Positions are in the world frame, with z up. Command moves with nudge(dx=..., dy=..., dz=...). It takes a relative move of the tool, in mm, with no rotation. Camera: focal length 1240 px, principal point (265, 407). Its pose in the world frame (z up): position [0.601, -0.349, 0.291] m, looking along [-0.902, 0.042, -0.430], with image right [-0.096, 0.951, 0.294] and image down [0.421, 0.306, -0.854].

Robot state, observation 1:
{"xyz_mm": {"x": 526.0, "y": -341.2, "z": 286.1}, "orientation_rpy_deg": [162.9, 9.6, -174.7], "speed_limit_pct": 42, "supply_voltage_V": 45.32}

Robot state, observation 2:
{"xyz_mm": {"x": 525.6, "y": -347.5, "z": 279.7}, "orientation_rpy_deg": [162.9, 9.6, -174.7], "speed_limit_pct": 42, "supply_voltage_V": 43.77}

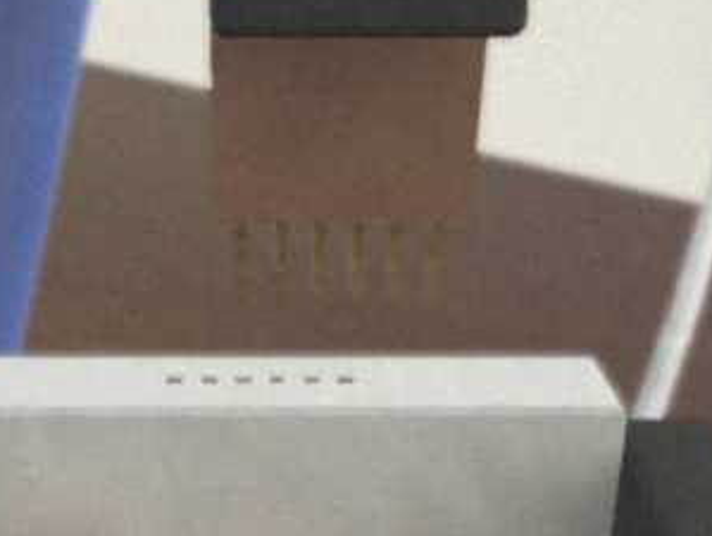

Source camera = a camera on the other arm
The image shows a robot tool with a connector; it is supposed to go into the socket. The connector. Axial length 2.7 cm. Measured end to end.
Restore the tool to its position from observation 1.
nudge(dx=0.4, dy=6.3, dz=6.4)
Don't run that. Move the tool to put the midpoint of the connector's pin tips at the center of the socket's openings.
nudge(dx=-5.6, dy=-2.9, dz=-10.1)
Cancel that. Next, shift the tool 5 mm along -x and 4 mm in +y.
nudge(dx=-5.0, dy=4.0, dz=0.0)
